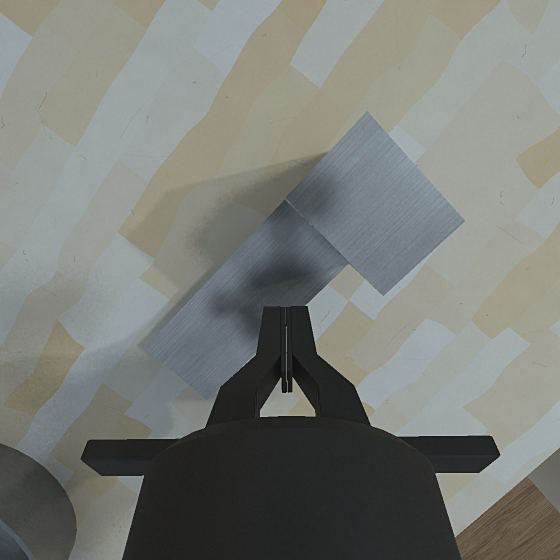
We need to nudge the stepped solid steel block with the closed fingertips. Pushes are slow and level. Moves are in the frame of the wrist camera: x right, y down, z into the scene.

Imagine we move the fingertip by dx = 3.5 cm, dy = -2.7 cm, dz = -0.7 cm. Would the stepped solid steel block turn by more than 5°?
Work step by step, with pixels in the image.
The push goes from [285, 318] to [371, 253].
In the image, it goes mostly right.
The center of mass is at [304, 250]. Projected to the push's height, it's at [307, 257].
The push's line passes below the center of mass.
Pushing right, below the center of mass, turns it counterclockwise.
Answer: Yes

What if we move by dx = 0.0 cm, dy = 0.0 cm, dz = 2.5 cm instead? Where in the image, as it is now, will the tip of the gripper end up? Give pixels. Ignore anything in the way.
[284, 312]

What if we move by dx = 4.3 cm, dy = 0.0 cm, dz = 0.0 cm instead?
[386, 318]

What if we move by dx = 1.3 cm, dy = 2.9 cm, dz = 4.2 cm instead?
[308, 362]

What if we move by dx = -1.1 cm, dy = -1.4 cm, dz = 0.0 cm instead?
[260, 286]

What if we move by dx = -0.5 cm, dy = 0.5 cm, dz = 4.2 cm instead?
[276, 318]

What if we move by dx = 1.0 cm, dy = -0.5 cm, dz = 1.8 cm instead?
[305, 303]

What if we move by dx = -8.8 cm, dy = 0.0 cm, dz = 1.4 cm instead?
[98, 314]

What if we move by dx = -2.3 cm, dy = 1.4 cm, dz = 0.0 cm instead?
[233, 351]
